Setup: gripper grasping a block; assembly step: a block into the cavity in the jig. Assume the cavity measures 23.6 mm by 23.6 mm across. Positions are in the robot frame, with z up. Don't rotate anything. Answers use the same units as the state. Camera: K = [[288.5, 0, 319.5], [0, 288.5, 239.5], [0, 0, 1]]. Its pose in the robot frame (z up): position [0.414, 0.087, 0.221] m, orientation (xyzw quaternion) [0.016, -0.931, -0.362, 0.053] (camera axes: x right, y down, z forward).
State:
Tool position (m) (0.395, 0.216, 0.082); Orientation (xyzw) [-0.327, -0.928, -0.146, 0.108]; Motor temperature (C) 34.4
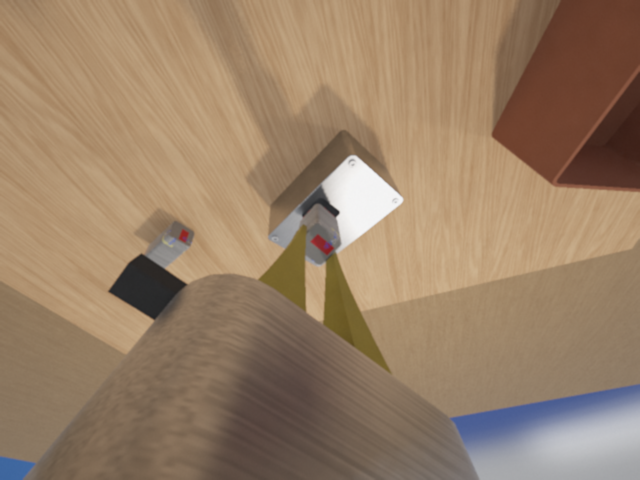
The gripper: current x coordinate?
0.395
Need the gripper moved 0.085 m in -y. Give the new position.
(0.395, 0.131, 0.082)
